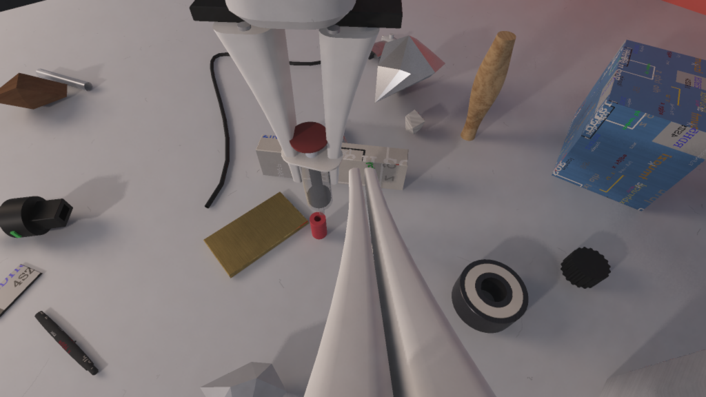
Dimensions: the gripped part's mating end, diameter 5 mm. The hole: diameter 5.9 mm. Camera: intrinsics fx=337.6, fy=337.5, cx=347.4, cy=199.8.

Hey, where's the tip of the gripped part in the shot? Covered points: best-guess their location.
[322, 213]
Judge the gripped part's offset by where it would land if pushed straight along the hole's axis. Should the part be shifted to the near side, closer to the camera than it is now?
Yes
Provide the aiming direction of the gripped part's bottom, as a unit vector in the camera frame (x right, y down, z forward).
[0.02, 0.53, 0.85]
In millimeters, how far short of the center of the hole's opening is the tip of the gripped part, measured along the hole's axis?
3.6 mm
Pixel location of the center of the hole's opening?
[317, 218]
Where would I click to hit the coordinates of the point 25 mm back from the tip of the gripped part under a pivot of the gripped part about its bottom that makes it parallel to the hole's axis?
[320, 194]
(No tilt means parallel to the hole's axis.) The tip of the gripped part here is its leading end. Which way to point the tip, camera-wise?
Toward the camera.
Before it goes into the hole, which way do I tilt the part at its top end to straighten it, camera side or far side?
Far side
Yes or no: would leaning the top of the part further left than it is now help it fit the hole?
no
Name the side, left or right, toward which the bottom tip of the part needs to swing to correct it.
left
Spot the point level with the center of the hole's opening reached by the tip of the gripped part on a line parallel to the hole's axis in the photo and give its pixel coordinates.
[322, 215]
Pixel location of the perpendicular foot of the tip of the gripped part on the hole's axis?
[317, 215]
